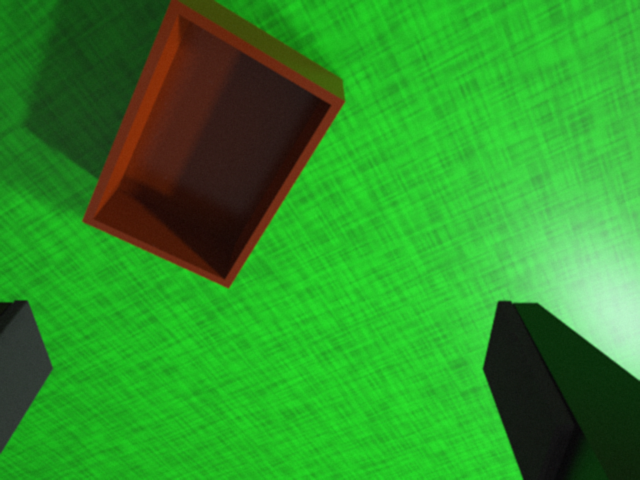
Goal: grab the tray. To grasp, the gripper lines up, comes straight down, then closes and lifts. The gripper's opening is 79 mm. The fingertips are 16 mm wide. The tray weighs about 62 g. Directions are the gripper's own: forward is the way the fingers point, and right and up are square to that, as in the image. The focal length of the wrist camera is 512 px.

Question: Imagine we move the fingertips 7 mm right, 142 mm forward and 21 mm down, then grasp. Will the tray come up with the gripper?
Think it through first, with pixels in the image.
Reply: Open fingertips: (224, 150) and (405, 150)
Their height above the table: 27 mm
Way in: clear.
The fingers overlap it by 9 mm from their tips.
Width at the pads: 13 mm
Once gripped, the pads press on it head-on.
Weight: about 62 g
Center of mass: (214, 146), 43 mm horizontally from the middle of where it's gripped
The pads can hold that.
Answer: Yes.

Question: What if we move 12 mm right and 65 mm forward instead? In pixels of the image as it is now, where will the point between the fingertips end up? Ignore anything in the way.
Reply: (328, 181)

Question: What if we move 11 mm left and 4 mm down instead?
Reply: (206, 351)
